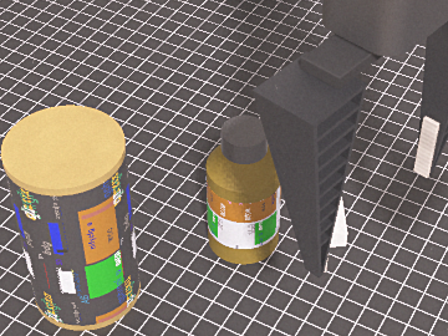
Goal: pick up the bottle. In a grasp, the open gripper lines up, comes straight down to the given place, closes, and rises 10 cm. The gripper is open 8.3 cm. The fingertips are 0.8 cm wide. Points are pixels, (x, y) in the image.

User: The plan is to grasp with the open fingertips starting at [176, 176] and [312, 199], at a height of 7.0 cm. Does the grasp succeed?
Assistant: No.
